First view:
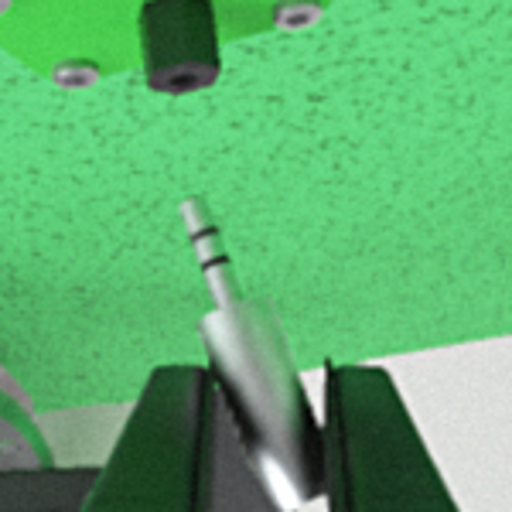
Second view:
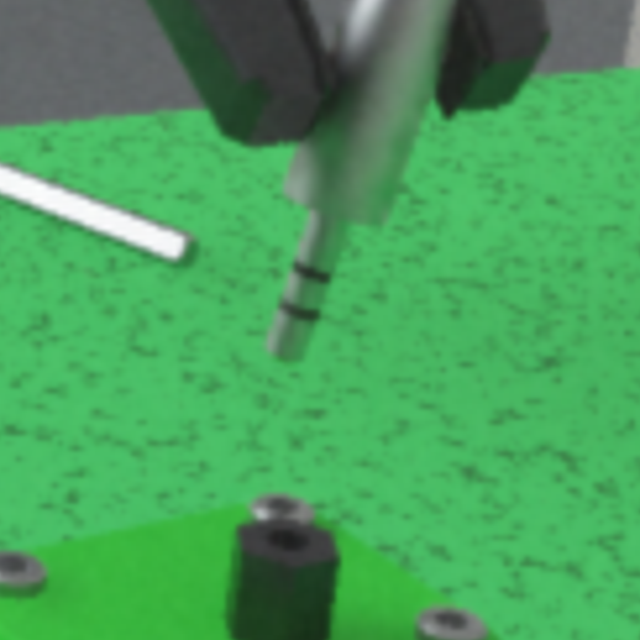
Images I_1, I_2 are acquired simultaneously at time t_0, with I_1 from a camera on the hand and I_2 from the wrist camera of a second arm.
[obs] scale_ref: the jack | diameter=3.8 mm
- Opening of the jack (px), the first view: (184, 79)
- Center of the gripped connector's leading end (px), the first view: (190, 199)
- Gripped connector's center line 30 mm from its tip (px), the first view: (283, 444)
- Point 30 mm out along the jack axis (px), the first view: (219, 326)
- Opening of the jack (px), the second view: (287, 540)
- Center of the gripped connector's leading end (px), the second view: (282, 358)
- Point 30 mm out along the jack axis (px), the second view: (332, 211)
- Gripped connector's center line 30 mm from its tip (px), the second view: (397, 23)
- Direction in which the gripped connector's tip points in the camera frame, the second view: [-0.27, 0.92, 0.28]
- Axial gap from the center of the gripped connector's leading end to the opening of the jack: 0.0155 m
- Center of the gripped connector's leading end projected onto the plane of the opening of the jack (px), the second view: (260, 523)
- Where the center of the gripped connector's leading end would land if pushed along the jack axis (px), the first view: (172, 69)

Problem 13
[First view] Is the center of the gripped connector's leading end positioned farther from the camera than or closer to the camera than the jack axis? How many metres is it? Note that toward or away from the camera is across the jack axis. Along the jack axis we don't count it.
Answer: Closer, 0.0032 m

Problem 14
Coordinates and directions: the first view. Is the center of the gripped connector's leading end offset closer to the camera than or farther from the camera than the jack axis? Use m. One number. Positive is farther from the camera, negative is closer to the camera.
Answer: -0.0032

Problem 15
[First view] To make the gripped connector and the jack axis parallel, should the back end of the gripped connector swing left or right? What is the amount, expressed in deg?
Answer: Left, 12 deg

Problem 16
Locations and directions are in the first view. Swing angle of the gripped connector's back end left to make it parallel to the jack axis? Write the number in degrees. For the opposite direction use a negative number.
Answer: 12

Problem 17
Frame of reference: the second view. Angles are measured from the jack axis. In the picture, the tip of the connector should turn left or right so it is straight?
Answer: right
